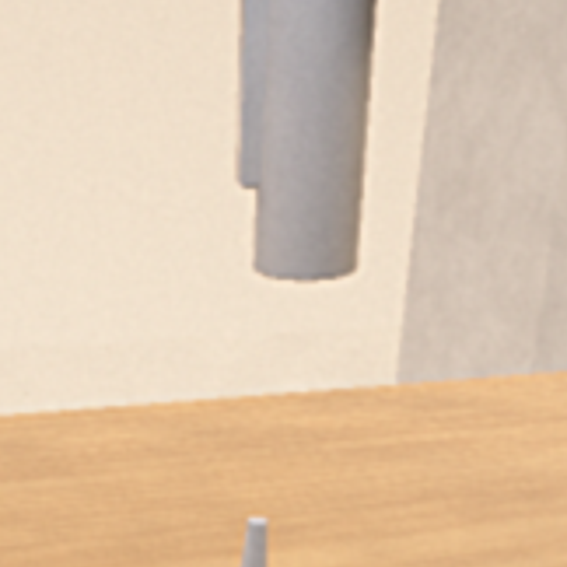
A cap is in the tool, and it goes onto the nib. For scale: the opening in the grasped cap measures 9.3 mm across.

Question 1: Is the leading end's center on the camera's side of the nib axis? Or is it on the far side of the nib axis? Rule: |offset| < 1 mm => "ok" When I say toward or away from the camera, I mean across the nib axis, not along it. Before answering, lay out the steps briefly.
Leading end at [304, 269], nib at [257, 520]
Gap along the axis ≈ 28.5 mm
Pushed straight on, it lands at [284, 507]
Its miss has a component of 14.3 px away from the camera
Scale that way ≈ 2.15 px/mm
Offset = 14.3 / 2.15 = 6.7 mm
So: far side
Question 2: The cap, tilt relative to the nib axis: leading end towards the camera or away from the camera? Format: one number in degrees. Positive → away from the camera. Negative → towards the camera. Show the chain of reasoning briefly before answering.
If it were straight, the cap would be seen about 84° from end-on
It's seen about 78° from end-on
Its rear end leans 84 - 78 = 6° towards the camera, so its leading end points away from the camera
So: 6
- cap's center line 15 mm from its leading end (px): [312, 132]
